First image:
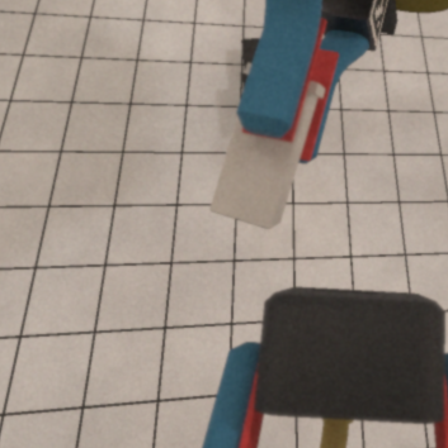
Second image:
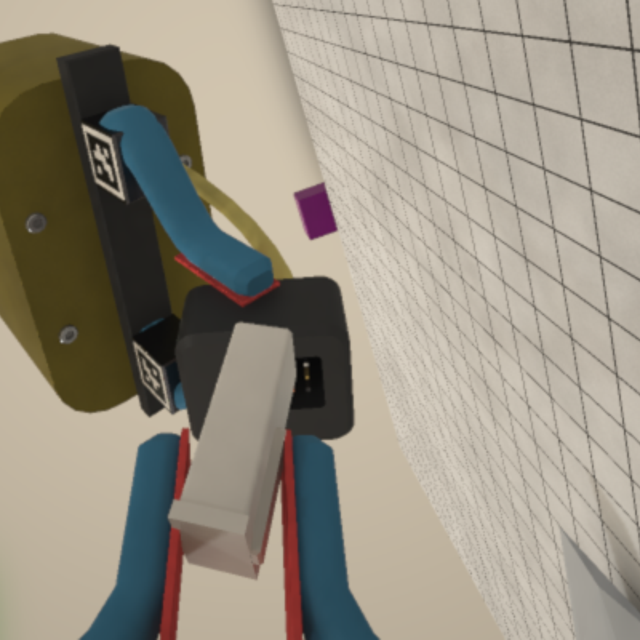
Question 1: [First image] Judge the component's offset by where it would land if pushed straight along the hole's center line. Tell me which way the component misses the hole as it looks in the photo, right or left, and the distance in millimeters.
Left, 20 millimeters
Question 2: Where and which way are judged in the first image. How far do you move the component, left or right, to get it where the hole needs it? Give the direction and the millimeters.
20 mm right
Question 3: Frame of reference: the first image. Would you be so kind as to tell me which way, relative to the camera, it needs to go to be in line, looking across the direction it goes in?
Away from the camera
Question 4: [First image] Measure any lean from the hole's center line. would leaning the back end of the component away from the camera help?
yes
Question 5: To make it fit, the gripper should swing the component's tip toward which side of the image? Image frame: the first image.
Right
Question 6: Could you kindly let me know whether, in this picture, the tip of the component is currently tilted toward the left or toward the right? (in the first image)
The tip is tilted toward the left.
